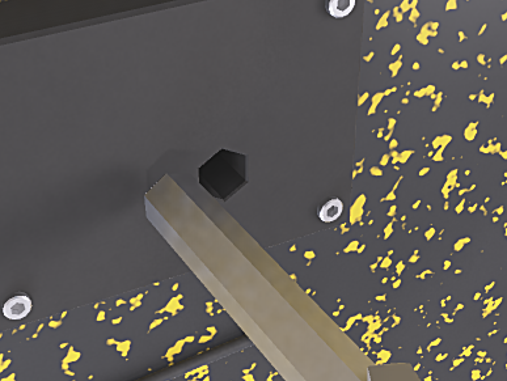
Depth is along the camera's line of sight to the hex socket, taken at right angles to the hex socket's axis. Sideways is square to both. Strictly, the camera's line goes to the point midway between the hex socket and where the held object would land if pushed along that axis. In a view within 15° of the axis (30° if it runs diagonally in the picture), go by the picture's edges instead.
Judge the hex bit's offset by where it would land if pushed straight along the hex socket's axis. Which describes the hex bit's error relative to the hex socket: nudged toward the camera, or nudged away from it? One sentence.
It's nudged toward the camera.

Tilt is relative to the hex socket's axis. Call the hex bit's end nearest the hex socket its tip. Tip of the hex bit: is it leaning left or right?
Left.

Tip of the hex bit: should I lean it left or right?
Right.

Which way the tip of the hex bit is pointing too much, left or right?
It points too much to the left.

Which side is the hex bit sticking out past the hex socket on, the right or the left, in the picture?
left

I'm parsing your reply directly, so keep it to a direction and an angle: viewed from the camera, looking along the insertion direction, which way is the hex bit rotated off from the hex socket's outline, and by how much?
counterclockwise 5°

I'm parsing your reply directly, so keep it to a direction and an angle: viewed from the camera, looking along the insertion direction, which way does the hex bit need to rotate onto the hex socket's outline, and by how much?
clockwise 5°

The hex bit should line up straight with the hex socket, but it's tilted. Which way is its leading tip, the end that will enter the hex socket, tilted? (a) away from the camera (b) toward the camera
b

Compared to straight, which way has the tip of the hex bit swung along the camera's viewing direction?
Toward the camera

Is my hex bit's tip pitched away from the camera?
No.
